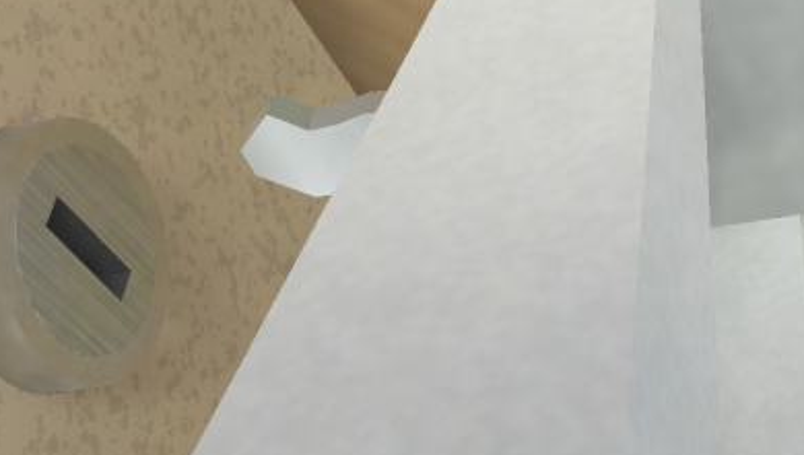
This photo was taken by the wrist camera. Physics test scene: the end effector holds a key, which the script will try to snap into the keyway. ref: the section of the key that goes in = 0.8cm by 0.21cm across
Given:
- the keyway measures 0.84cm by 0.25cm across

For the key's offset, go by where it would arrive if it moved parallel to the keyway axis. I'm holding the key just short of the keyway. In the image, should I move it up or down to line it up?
down
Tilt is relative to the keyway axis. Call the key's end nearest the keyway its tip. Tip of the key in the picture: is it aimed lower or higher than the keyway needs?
higher
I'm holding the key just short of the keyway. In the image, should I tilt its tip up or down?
Down
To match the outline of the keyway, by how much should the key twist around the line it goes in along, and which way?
Anticlockwise, 4.0°.
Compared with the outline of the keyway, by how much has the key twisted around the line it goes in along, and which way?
Clockwise, 4.0°.
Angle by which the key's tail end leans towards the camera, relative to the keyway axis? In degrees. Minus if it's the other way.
-3.6
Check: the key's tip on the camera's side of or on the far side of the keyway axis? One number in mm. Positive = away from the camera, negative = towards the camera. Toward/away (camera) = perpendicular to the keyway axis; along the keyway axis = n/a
4.1
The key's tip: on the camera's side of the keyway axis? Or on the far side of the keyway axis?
far side
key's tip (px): (252,151)
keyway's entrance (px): (89,249)
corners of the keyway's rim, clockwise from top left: (56,195), (130,271), (120,301), (44,226)
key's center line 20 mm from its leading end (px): (542,107)
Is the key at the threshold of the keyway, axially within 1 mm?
no
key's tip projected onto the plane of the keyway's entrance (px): (114,177)
